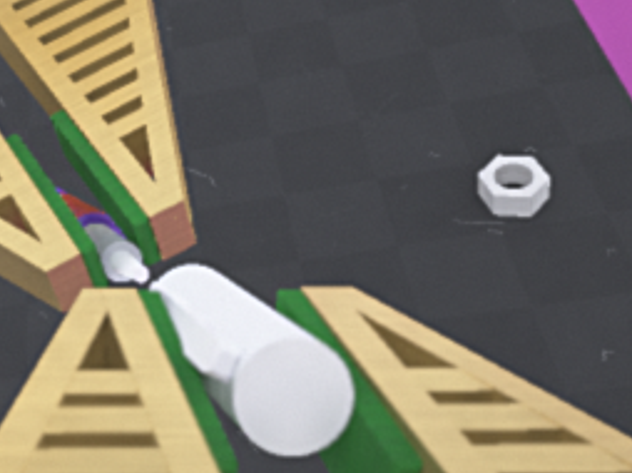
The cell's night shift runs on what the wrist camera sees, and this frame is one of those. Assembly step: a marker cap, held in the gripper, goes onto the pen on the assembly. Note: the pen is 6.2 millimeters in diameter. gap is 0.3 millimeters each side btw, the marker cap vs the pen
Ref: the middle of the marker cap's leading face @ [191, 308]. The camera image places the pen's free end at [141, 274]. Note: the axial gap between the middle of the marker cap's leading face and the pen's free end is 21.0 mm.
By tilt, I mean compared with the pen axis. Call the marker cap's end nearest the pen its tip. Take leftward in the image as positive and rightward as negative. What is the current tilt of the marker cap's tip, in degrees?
-4°
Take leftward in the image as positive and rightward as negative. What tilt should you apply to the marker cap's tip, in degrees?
4°
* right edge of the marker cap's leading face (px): [234, 308]
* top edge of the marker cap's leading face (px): [191, 264]
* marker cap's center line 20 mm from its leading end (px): [244, 354]
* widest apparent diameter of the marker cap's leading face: 88 px
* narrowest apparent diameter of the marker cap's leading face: 86 px
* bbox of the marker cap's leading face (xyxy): [147, 264, 234, 351]
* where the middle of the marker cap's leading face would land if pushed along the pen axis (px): [140, 274]
